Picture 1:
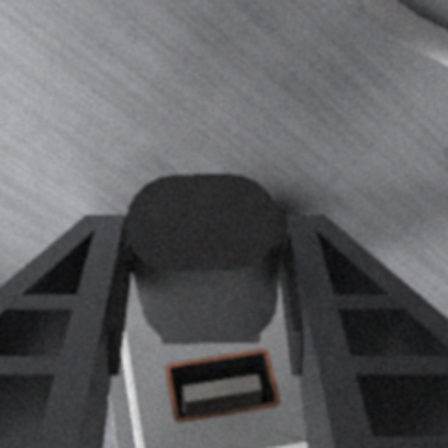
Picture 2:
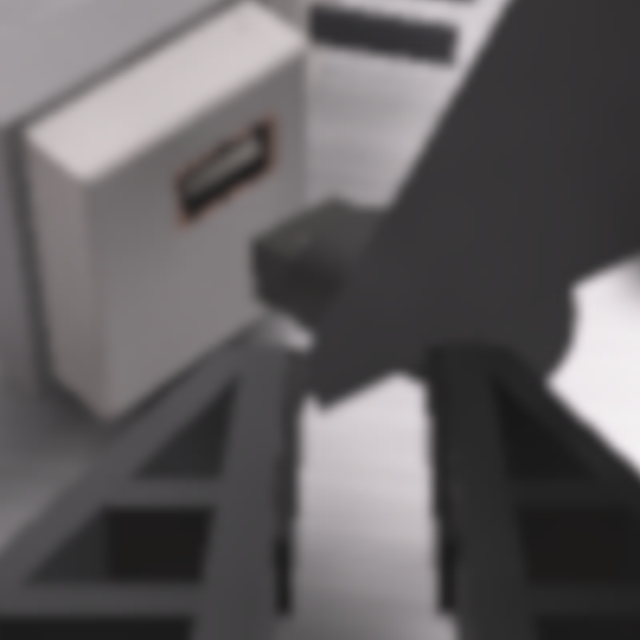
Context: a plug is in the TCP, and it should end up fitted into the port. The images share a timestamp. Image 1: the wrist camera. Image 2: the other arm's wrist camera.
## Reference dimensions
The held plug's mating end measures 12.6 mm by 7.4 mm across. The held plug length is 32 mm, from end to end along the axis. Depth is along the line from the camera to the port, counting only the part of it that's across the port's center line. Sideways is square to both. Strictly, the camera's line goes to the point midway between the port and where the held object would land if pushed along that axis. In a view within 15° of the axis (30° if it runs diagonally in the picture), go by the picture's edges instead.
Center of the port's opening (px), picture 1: [222, 384]
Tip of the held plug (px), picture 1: [211, 316]
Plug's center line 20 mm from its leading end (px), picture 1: [205, 260]
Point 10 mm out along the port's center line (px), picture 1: [222, 344]
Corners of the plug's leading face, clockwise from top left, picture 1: [162, 289], [259, 288], [260, 343], [161, 345]
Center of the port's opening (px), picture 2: [226, 171]
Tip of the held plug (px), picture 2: [292, 246]
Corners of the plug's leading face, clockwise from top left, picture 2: [246, 238], [332, 192], [336, 254], [251, 301]
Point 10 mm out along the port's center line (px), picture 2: [291, 220]
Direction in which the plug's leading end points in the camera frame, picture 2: [-0.73, -0.27, 0.63]
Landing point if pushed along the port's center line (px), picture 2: [232, 200]
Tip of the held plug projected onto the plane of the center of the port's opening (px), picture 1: [211, 355]
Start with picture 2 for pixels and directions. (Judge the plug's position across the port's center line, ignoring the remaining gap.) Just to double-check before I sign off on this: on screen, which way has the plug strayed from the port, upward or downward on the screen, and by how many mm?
Downward, 2 mm
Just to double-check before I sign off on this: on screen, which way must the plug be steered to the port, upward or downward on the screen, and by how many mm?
Upward, 2 mm
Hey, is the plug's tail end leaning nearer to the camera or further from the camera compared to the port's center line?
Nearer
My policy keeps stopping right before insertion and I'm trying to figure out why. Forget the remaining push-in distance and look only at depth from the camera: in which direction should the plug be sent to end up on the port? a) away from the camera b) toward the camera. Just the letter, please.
b
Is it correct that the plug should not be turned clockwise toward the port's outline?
Yes
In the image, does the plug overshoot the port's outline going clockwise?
Yes.
